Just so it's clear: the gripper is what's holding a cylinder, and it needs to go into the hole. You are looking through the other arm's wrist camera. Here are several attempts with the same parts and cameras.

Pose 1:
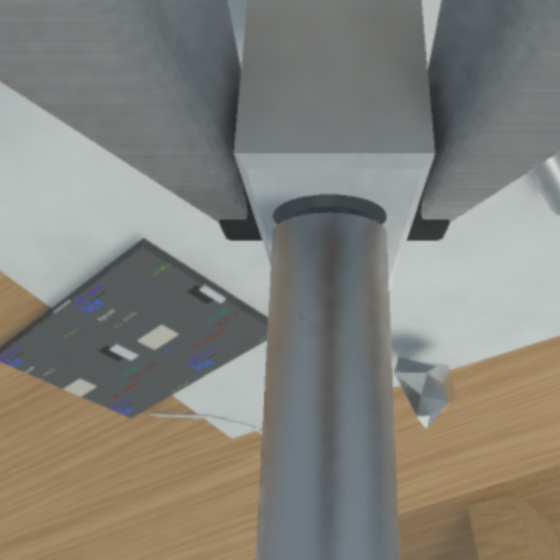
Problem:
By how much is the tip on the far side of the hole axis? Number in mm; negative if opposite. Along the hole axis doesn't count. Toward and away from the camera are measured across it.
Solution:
0.0
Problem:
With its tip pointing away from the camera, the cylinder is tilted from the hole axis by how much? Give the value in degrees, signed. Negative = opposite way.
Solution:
0
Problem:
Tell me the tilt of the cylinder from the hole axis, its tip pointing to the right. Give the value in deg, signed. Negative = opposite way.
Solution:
0
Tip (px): (329, 224)
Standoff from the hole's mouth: 1.1 mm

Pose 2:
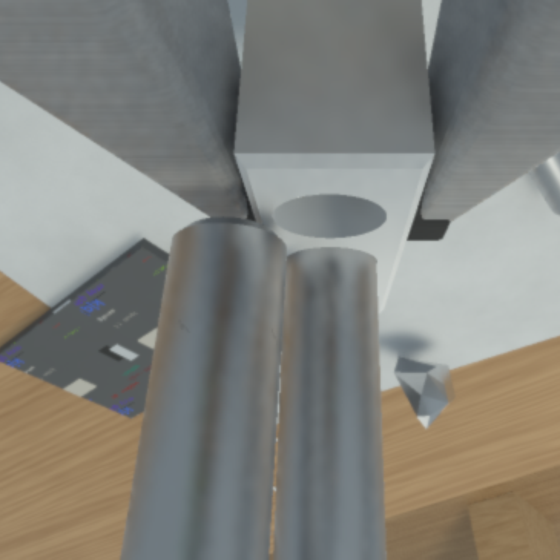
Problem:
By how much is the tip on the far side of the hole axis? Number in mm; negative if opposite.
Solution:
3.0
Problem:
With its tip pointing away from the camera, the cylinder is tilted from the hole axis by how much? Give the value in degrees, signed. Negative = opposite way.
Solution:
3
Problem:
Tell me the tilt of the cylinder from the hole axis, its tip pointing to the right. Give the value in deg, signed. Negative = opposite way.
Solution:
1
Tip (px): (231, 235)
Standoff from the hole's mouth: 2.7 mm

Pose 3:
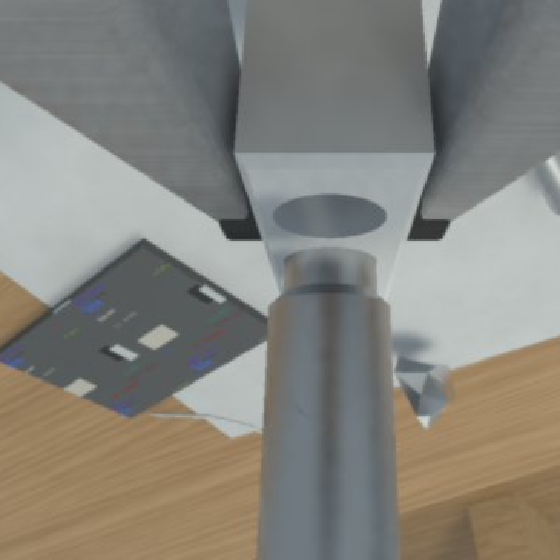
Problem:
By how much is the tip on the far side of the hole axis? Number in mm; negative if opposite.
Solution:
0.0
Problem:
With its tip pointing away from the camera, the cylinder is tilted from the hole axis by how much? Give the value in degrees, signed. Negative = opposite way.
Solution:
0
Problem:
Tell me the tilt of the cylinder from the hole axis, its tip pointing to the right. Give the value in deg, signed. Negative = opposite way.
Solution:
0
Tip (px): (329, 296)
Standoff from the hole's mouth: 13.5 mm
